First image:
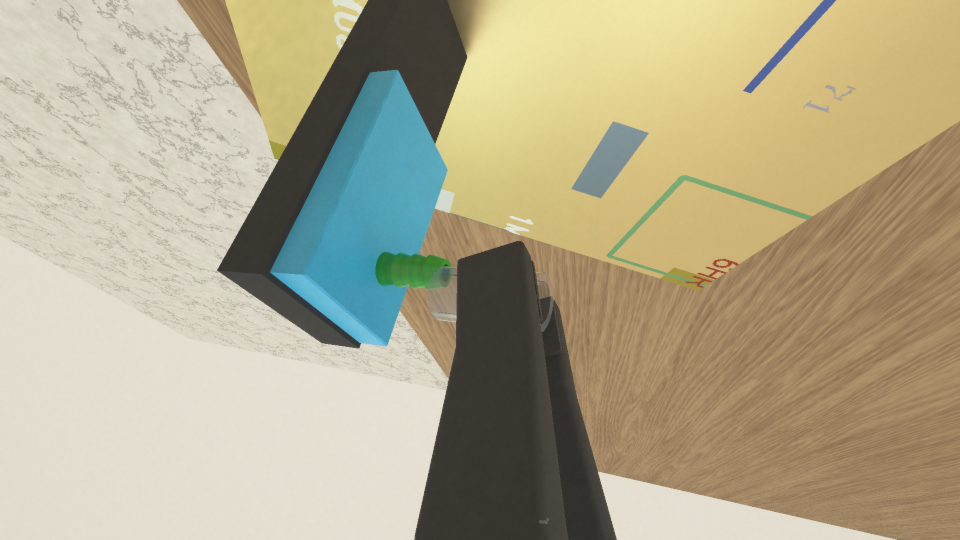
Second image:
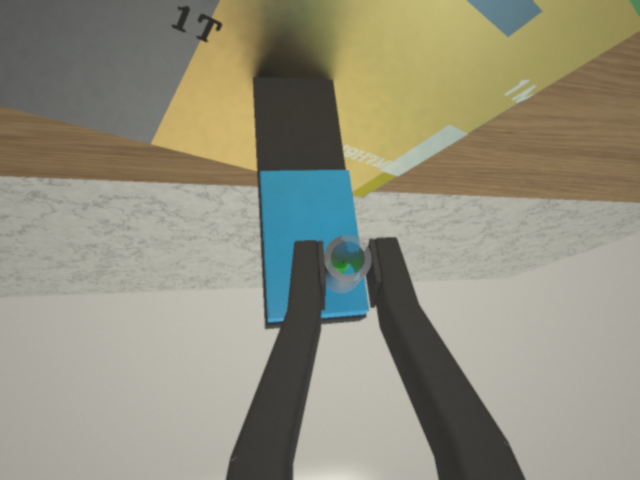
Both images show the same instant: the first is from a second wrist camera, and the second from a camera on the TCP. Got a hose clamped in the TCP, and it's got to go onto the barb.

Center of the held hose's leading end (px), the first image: [442, 293]
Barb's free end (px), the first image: [445, 273]
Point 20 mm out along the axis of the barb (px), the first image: [516, 278]
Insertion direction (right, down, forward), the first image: [-0.93, -0.06, 0.36]
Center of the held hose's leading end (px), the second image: [340, 274]
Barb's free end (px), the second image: [339, 258]
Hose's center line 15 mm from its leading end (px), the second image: [344, 266]
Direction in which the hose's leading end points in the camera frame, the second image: [-0.02, 0.26, 0.96]
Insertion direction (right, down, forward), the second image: [-0.15, 0.34, 0.93]
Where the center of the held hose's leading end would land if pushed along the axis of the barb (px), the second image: [340, 274]
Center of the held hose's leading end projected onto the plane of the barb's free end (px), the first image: [438, 293]
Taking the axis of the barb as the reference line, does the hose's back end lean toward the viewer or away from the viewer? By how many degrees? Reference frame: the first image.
9° toward
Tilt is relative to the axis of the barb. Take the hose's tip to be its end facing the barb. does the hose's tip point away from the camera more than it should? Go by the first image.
yes
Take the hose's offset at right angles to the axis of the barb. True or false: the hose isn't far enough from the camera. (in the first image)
True
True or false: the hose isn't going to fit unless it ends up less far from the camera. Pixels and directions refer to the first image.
False
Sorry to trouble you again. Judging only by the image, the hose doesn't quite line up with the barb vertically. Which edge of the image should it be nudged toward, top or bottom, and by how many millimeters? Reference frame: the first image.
Top, 5.4 mm
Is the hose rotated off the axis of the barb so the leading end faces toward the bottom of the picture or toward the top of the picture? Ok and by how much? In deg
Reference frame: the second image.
5° up
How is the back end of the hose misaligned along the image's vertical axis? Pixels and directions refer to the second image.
Tilted down
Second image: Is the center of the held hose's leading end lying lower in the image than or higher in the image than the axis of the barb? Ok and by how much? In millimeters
6.3 mm lower
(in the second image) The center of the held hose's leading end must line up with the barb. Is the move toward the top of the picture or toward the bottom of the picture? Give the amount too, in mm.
6.3 mm up
